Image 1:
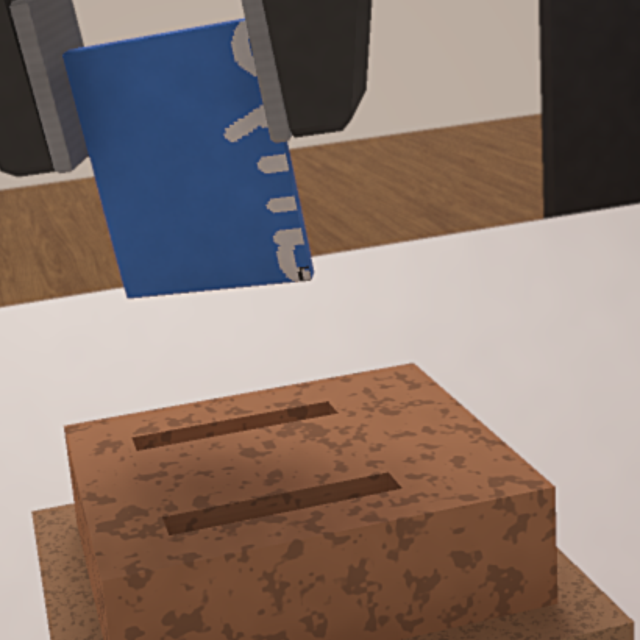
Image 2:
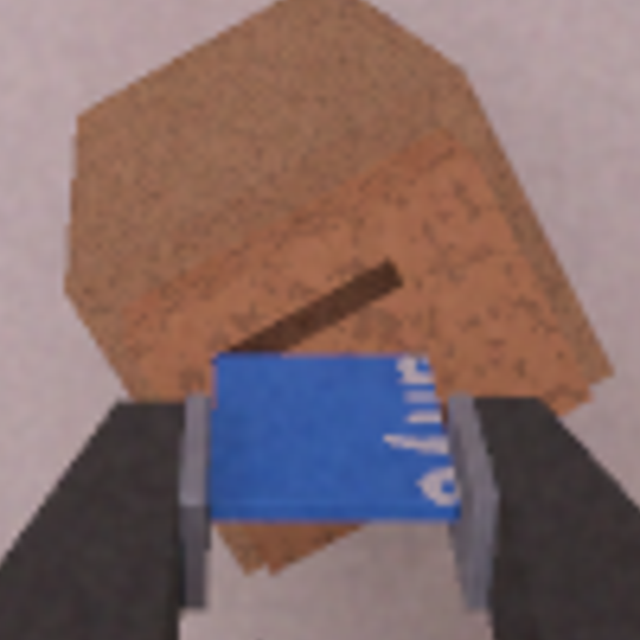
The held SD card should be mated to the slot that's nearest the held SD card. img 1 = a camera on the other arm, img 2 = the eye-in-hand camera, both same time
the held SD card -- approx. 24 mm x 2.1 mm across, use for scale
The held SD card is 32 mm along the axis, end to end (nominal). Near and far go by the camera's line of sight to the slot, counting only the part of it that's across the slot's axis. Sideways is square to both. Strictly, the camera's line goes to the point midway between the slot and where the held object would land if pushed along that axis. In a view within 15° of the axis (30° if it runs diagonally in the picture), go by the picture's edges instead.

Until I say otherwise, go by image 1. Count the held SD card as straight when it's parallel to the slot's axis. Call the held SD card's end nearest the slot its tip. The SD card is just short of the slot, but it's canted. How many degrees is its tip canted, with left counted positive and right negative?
-7°
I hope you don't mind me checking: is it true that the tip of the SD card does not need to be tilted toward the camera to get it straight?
No
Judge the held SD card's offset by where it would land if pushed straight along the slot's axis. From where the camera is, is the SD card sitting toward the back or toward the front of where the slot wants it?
back
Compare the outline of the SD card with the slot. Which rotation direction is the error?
Clockwise
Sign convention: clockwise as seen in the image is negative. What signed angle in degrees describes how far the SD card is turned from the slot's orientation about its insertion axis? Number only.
-29
